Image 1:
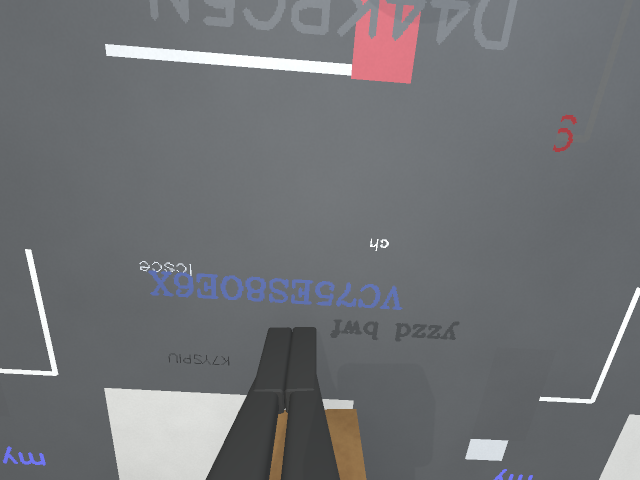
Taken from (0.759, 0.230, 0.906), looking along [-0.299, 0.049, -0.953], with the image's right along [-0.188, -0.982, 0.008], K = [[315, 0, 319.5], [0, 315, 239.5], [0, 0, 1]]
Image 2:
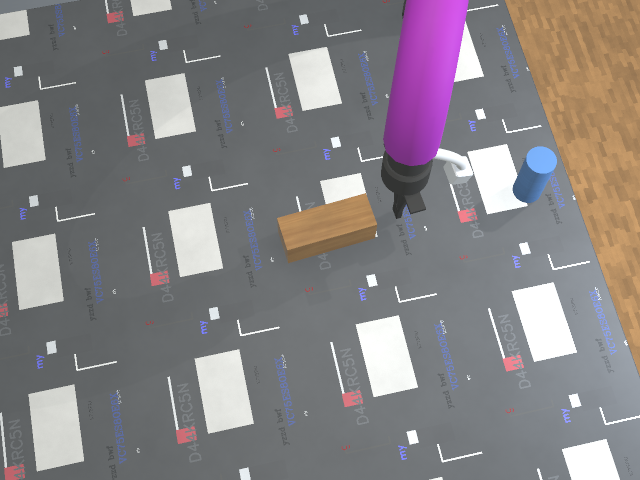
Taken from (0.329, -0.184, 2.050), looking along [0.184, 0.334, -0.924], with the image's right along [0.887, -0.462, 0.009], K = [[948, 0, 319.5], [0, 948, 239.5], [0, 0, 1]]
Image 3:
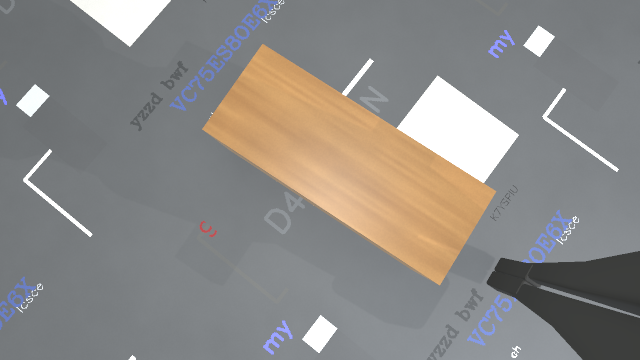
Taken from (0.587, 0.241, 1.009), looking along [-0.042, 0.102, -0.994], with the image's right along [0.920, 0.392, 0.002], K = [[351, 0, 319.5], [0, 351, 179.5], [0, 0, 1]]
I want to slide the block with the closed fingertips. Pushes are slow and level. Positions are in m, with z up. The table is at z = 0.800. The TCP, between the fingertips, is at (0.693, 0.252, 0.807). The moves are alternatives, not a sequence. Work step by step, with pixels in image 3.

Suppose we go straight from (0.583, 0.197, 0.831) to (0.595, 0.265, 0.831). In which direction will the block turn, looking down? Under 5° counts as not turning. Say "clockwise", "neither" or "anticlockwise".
Center of mass: (344, 167)
Path: (276, 297) to (352, 180)
Looking along the push, its line passes 0.007 m right of the center of mass.
Pushing on the right turns it counterclockwise.
Answer: anticlockwise

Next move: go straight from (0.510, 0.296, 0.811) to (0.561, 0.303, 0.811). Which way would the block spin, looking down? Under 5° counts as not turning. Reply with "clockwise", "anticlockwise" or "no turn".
Center of mass: (344, 167)
Path: (235, 78) to (320, 102)
Looking along the push, its line passes 0.036 m left of the center of mass.
Pushing on the left turns it clockwise.
Answer: clockwise

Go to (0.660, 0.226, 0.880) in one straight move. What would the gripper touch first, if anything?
Path of the gripper's tip: (499, 274) to (491, 338)
Height above the table: 0.007 m to 0.080 m
Nothing is in the way.
Answer: Nothing

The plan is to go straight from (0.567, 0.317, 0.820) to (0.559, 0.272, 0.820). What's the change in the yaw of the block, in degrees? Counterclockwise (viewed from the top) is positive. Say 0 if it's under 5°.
Center of mass: (344, 167)
Path: (339, 79) to (294, 145)
Looking along the push, its line passes 0.030 m right of the center of mass.
Pushing on the right turns it counterclockwise.
Answer: 27

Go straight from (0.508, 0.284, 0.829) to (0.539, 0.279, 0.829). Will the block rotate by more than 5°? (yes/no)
Center of mass: (344, 167)
Path: (215, 83) to (263, 114)
The line of the push goes through the center of mass.
That leaves almost no lever to turn it.
Answer: no
